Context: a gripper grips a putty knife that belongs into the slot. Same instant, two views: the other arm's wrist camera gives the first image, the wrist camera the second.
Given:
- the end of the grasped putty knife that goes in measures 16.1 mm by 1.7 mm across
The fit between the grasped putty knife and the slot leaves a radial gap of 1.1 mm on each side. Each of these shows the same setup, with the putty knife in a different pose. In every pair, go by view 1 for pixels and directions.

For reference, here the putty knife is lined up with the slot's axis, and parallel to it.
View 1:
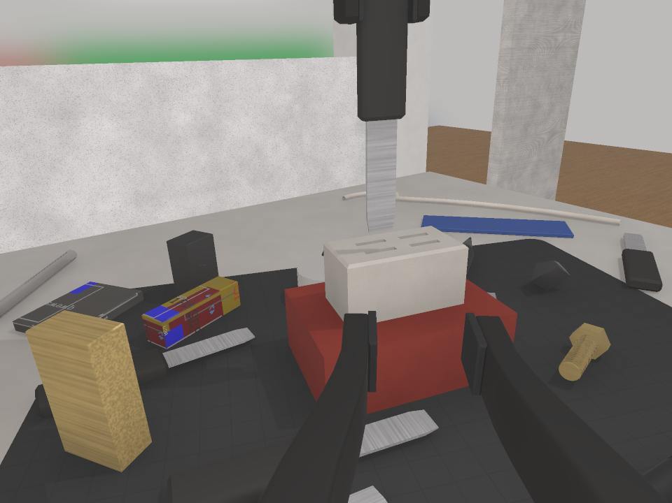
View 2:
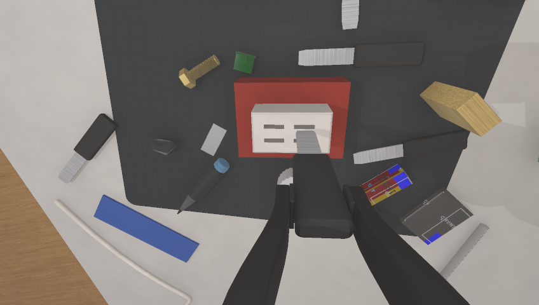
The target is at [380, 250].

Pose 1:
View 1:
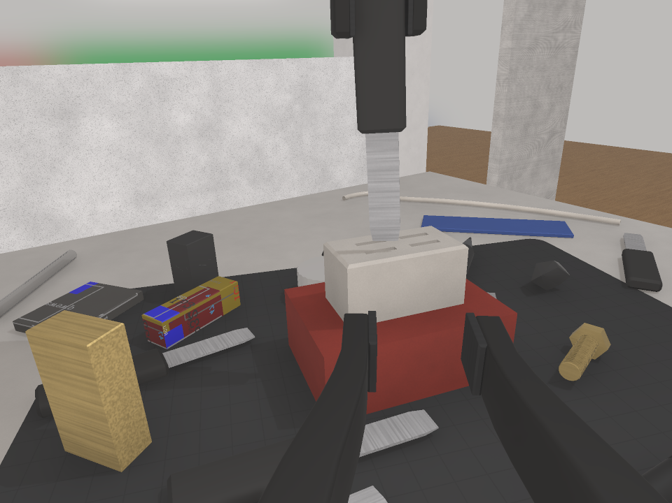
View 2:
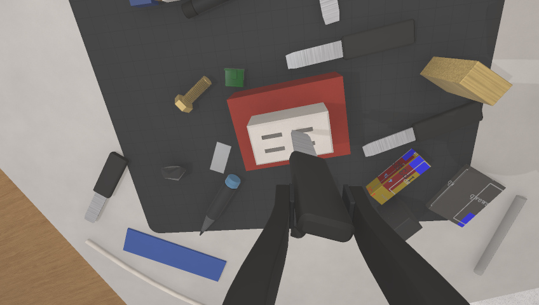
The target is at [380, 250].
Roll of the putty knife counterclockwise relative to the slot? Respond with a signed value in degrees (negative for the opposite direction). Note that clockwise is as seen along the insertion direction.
-28
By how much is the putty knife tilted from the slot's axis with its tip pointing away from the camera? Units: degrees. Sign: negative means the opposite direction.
+1
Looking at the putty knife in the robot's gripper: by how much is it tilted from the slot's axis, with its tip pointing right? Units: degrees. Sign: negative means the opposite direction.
+2
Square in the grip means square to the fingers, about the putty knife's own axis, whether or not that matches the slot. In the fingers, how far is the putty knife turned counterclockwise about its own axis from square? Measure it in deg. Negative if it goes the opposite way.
-17
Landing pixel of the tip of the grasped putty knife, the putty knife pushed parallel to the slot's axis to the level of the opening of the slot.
[385, 250]
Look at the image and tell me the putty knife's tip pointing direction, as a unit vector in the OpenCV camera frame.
[0.07, 0.92, 0.40]

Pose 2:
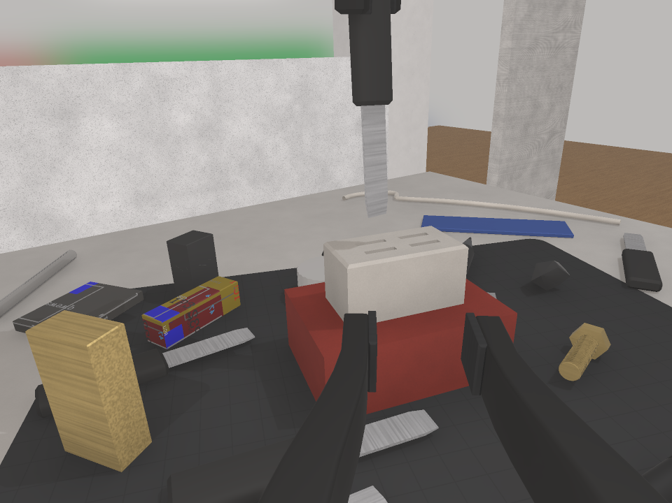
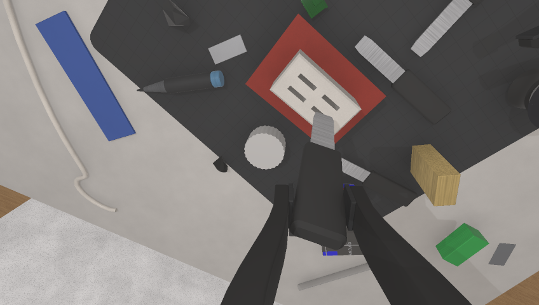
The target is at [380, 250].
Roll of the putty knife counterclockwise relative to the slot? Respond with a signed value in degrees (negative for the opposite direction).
+22
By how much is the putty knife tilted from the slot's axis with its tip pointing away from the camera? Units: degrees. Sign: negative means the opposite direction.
-6
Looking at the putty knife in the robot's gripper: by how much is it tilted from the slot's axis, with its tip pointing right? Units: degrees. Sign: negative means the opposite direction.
+2
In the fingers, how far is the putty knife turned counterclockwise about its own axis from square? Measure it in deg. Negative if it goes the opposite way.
-17
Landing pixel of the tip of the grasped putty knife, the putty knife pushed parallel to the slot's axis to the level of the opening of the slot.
[377, 245]
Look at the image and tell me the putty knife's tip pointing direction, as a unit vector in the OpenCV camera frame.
[0.06, 0.96, 0.28]

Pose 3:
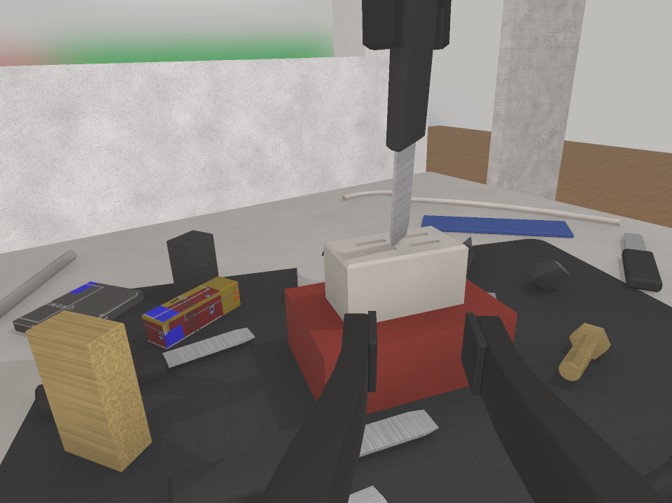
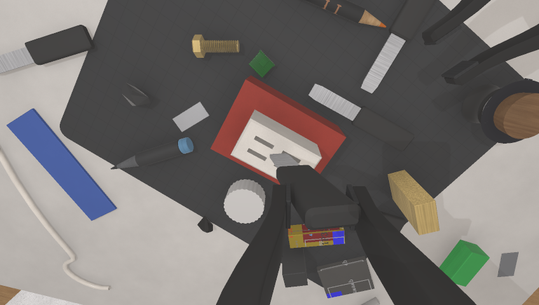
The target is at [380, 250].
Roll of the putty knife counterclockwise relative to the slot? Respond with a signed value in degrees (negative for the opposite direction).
+30
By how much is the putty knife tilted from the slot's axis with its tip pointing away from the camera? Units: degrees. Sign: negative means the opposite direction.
+15
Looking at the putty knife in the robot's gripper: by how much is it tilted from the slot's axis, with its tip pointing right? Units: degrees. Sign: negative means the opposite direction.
-2
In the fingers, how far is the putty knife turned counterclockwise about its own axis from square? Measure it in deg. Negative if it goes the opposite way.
+1
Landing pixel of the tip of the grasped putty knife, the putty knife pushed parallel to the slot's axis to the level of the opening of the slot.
[398, 245]
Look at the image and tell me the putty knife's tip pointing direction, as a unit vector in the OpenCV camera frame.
[0.03, 0.79, 0.61]
